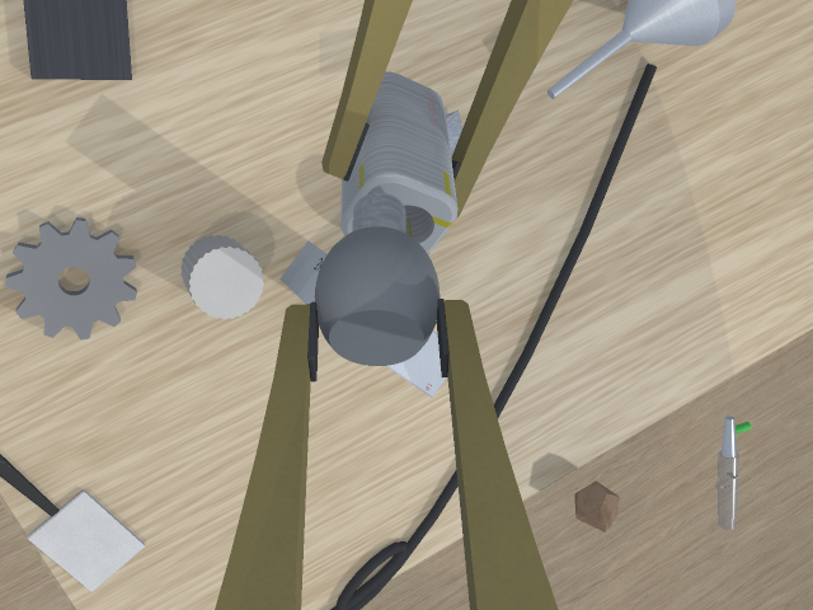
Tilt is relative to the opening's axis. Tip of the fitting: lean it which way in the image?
Left
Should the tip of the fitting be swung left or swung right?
It should be swung left.
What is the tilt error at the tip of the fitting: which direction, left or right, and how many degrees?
Right, 2°
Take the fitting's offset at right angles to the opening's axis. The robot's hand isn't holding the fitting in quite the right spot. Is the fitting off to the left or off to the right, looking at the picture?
It's off to the left.
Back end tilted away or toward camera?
away
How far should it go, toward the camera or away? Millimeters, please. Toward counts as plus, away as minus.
-7.4 mm
